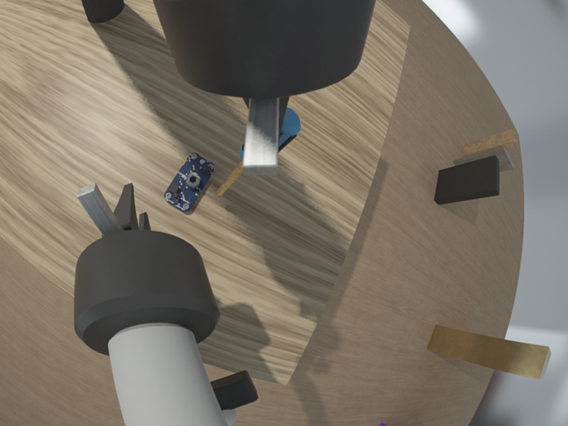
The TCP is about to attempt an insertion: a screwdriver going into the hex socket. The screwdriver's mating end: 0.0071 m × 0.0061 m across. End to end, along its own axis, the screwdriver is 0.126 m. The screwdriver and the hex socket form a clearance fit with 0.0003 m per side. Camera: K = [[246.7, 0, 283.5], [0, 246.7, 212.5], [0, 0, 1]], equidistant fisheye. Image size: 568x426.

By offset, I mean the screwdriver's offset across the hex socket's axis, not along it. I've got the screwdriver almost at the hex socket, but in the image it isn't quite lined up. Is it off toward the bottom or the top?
bottom

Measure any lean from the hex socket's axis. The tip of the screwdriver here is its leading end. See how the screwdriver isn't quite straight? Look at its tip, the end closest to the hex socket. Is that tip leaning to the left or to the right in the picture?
Left

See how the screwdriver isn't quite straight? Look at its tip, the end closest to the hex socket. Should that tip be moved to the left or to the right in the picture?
Right

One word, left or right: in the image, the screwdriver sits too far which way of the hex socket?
right

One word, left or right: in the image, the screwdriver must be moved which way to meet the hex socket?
left

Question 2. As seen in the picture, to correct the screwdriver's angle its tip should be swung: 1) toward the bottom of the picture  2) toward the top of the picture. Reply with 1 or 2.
2
